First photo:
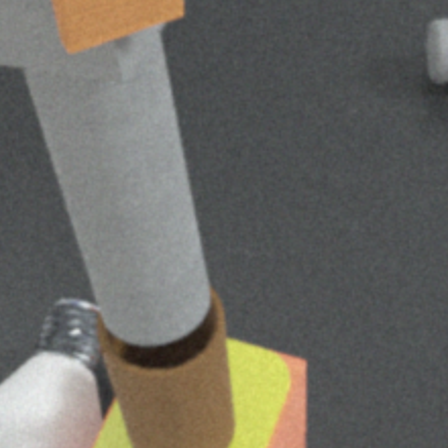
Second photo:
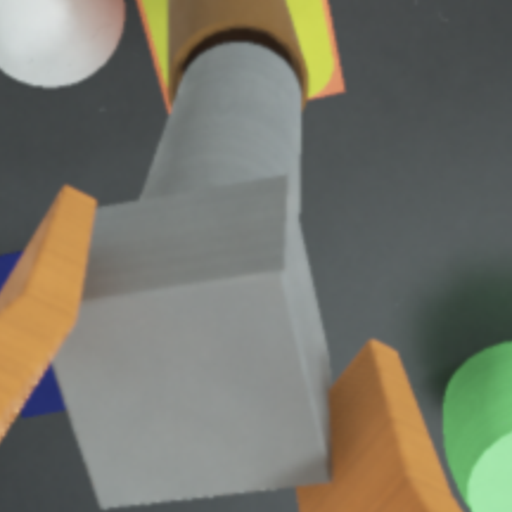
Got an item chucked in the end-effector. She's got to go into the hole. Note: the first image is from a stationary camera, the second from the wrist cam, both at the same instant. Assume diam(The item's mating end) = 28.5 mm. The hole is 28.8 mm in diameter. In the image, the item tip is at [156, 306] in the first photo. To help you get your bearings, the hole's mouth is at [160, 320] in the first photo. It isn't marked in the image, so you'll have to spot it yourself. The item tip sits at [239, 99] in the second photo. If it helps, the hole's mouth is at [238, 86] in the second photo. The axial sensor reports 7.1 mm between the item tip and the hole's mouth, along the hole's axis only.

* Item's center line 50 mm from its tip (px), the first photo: [119, 161]
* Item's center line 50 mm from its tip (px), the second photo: [223, 189]
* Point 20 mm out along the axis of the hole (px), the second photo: [243, 123]
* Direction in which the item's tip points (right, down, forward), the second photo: [0.12, -0.39, 0.91]
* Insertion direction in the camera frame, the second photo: [0.00, -0.46, 0.89]
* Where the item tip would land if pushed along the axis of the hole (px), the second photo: [237, 87]
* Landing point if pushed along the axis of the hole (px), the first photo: [159, 320]
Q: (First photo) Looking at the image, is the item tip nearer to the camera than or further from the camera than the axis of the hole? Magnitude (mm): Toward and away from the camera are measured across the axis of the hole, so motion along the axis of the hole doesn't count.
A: 0.0 mm
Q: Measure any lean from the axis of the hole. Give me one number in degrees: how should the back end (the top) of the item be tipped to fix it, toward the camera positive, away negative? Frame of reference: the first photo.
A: +8°
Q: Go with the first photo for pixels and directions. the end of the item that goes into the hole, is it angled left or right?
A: right
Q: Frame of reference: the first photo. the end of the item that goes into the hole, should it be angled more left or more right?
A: left
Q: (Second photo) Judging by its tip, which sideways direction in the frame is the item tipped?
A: Right
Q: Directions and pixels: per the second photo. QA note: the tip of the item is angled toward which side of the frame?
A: Right
